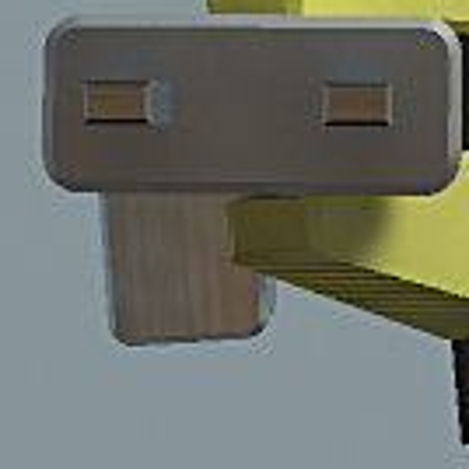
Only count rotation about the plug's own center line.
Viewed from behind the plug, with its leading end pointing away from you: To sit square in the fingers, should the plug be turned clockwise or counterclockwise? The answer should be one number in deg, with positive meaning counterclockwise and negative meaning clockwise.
-6
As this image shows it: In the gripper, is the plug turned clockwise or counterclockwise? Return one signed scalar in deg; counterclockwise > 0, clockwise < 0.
-6
